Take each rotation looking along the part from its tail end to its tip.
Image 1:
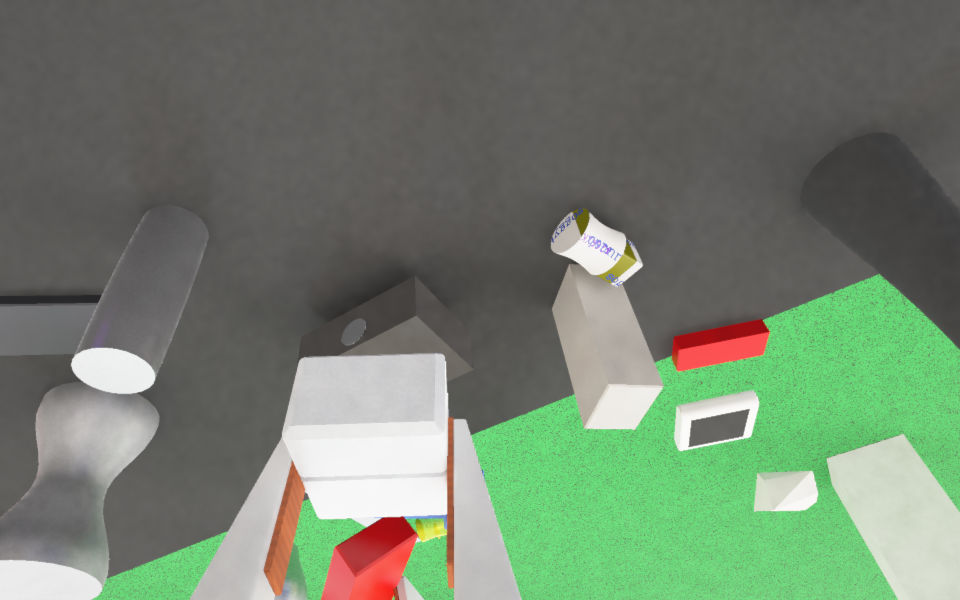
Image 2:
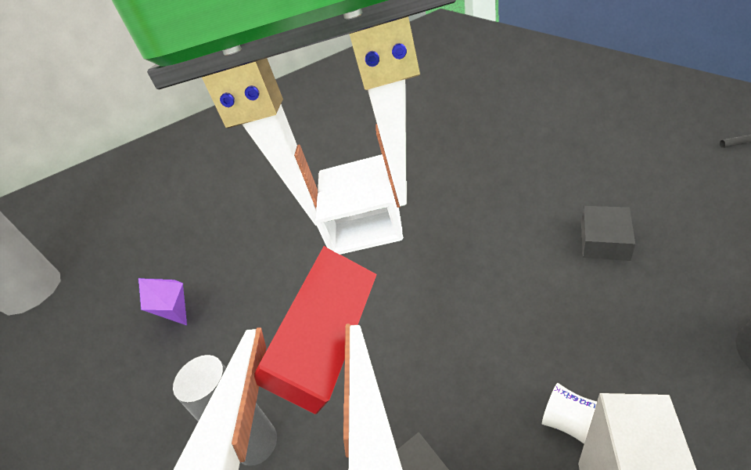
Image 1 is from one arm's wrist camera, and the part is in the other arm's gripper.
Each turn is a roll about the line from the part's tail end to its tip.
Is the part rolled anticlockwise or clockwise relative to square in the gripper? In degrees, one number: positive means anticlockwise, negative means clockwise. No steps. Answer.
-26.8
